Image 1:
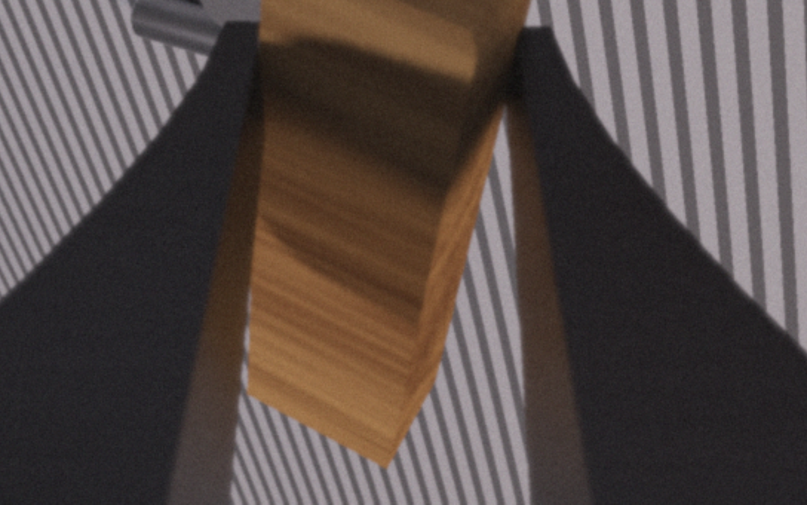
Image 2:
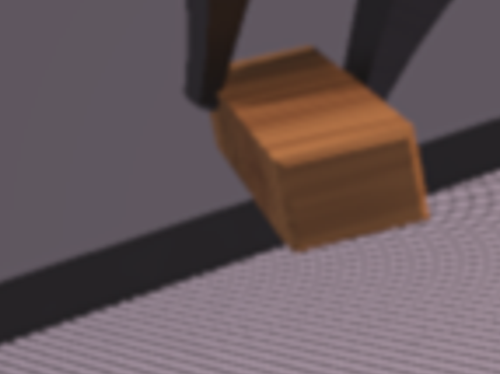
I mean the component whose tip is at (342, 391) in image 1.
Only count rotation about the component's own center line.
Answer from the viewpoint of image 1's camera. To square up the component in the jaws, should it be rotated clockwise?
No
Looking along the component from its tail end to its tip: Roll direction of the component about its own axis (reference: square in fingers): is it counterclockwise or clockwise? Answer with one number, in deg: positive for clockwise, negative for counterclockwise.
26.5
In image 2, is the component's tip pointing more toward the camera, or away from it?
Toward
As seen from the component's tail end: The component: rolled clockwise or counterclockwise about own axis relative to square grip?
Clockwise
